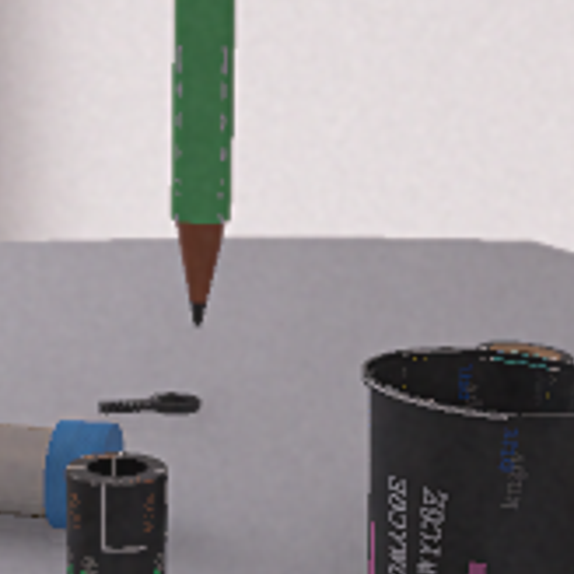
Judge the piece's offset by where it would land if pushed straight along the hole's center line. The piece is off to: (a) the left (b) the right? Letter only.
b
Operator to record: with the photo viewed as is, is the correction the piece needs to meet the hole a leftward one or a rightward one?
Leftward
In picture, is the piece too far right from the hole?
Yes
